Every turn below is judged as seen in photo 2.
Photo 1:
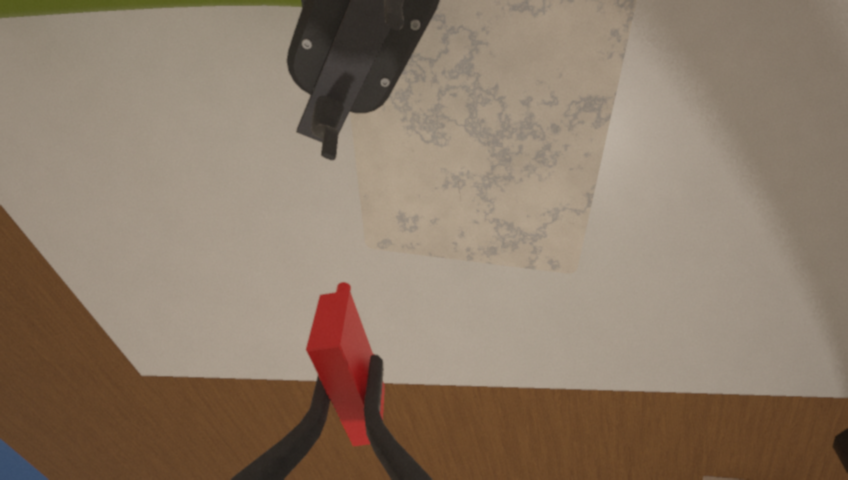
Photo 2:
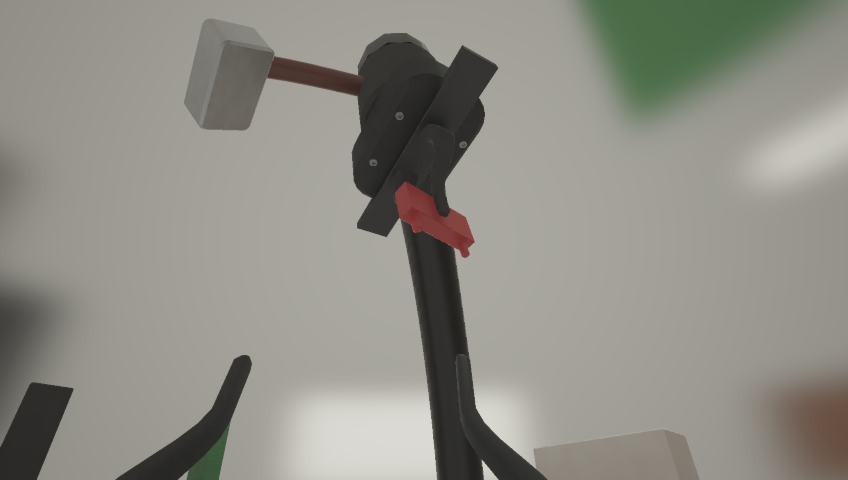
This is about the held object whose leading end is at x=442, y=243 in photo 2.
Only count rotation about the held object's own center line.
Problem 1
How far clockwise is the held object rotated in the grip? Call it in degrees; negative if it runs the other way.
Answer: +11

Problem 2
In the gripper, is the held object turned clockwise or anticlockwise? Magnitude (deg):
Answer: Clockwise, 11 deg
